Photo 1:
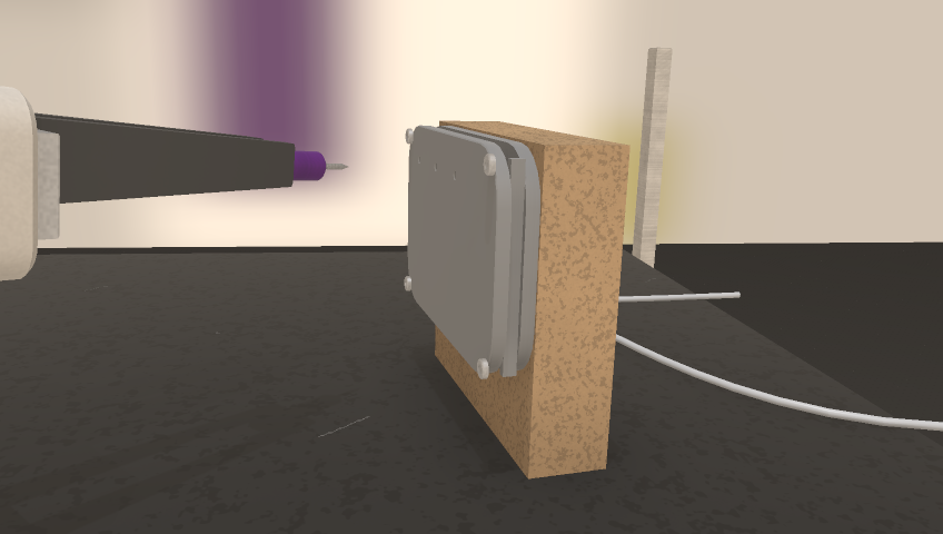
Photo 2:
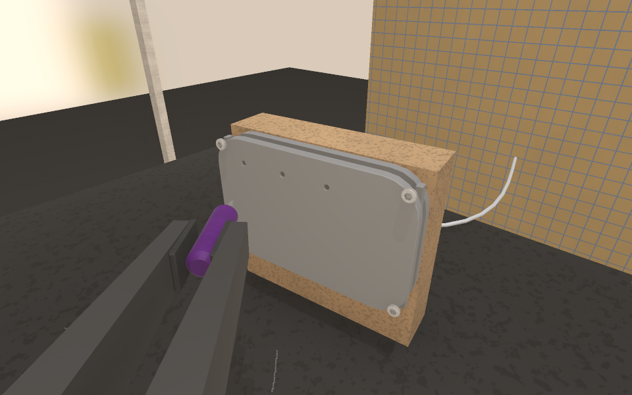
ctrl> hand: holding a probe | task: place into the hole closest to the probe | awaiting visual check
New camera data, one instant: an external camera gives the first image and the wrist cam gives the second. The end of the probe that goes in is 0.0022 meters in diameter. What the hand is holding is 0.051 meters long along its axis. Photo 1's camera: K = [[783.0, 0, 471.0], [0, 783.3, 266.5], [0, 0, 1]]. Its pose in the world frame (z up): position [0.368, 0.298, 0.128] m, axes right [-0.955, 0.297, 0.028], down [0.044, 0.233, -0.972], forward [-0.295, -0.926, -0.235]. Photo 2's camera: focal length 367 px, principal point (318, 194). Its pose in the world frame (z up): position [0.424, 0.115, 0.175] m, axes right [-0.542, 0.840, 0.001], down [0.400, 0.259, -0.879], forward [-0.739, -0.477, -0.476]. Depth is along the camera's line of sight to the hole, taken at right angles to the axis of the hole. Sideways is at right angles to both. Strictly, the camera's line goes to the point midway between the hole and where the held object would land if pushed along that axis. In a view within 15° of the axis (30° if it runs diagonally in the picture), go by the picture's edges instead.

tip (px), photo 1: (348, 166)
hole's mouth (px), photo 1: (435, 166)
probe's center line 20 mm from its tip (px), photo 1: (305, 165)
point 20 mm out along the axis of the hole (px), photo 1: (383, 166)
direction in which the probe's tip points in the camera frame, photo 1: [0.63, -0.08, 0.77]
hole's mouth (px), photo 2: (282, 174)
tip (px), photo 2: (233, 200)
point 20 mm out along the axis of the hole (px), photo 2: (255, 189)
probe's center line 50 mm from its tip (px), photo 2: (201, 265)
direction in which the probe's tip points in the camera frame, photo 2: [-0.01, -0.40, 0.92]
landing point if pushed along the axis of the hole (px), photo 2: (278, 173)
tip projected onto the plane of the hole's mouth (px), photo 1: (434, 166)
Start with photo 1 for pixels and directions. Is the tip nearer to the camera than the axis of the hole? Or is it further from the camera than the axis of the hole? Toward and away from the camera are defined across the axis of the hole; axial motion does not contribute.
further
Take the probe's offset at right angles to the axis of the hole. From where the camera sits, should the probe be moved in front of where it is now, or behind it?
in front
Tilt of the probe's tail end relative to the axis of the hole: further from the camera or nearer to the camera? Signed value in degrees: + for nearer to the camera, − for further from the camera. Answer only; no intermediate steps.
33.5
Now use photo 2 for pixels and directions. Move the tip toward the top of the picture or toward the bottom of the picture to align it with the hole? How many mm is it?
down, 1.1 mm
